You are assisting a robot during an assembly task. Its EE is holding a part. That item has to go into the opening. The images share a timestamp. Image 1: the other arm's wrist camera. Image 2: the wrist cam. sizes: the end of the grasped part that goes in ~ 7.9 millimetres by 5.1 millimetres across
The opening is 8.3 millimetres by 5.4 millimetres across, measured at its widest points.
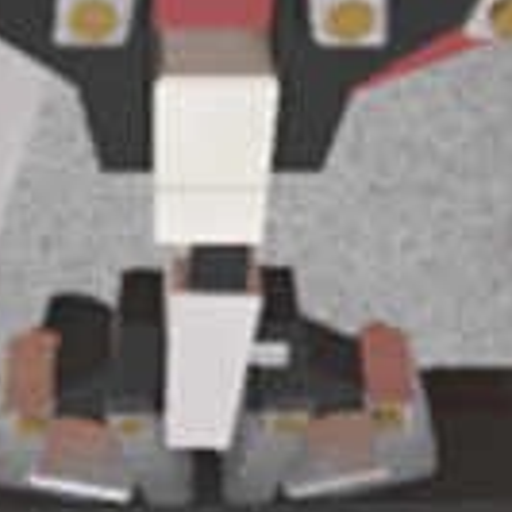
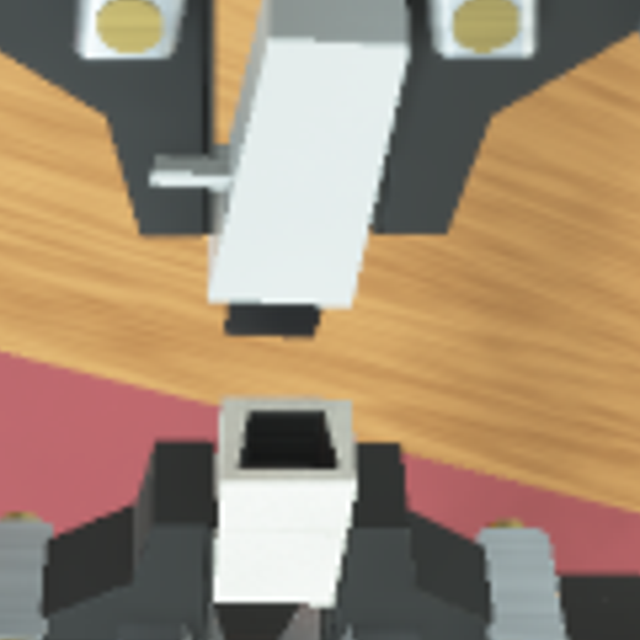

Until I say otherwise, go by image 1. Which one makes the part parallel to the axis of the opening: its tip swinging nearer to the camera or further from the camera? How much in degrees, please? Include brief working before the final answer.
Tip at [220, 234]
30 mm back along its center line: [201, 390]
If it were straight, that would be at [211, 369]
The difference has a component of 22.5 px nearer to the camera
At about 5.75 px/mm, that's 22.5 / 5.75 = 3.9 mm
Its back end leans asin(3.9 / 30) = 7° that way, so its tip points further from the camera
Answer: nearer, 7°
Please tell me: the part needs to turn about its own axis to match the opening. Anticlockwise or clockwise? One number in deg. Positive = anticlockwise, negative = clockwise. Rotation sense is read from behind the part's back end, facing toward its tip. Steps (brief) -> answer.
Across its tip, its midline runs from [190, 232] to [250, 235]
Matched to the opening, that would run from [190, 232] to [250, 235]
So it's rolled about 0°
Answer: 0
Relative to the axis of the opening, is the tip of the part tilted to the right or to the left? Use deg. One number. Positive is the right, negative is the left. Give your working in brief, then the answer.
Tip at [220, 234]
30 mm back along its center line: [201, 390]
If it were straight, that would be at [211, 369]
The difference has a component of 8.6 px to the left
At about 6.88 px/mm, that's 8.6 / 6.88 = 1.2 mm
Its back end leans asin(1.2 / 30) = 2° that way, so its tip points to the right
Answer: +2
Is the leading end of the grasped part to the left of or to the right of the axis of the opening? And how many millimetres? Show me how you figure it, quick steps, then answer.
Tip at [220, 234], opening at [207, 213]
Gap along the axis ≈ 10.6 mm
Pushed straight in, it lands at [224, 175]
Its miss has a component of 14.8 px to the right
Scale that way ≈ 8.47 px/mm
Offset = 14.8 / 8.47 = 1.7 mm
Answer: right, 1.7 mm
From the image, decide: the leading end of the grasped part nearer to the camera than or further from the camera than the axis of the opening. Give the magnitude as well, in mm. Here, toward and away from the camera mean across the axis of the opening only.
further, 6.4 mm
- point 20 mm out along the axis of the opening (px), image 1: [201, 318]
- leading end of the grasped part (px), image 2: [267, 312]
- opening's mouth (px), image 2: [287, 439]
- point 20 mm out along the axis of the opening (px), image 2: [305, 304]
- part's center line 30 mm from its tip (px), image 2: [317, 100]
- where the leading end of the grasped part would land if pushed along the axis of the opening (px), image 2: [261, 381]
